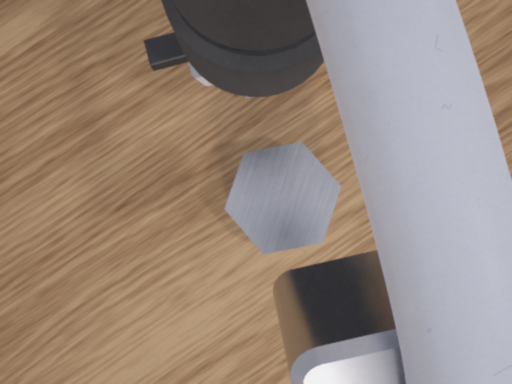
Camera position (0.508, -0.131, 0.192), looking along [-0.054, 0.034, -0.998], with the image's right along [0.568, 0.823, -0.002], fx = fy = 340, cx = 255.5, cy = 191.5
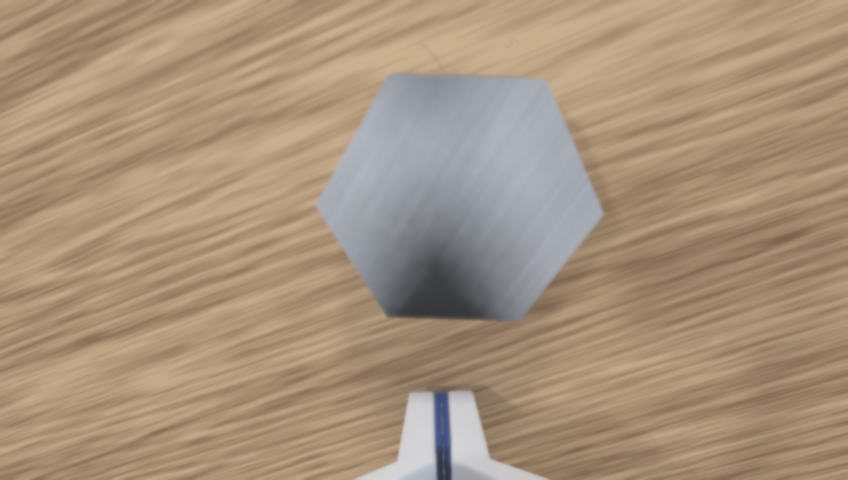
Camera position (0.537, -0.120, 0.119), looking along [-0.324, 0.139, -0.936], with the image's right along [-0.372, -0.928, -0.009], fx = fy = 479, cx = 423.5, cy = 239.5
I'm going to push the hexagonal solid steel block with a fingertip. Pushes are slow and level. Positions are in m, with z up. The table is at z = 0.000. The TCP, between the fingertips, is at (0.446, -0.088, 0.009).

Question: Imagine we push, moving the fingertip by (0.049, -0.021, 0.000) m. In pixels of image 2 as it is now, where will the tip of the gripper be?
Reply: (450, 246)

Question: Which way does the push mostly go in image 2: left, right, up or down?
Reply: up

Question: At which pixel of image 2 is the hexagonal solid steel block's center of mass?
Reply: (456, 192)

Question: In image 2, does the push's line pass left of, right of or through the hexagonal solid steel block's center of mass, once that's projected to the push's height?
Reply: Through it

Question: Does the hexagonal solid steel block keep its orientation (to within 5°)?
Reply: Yes
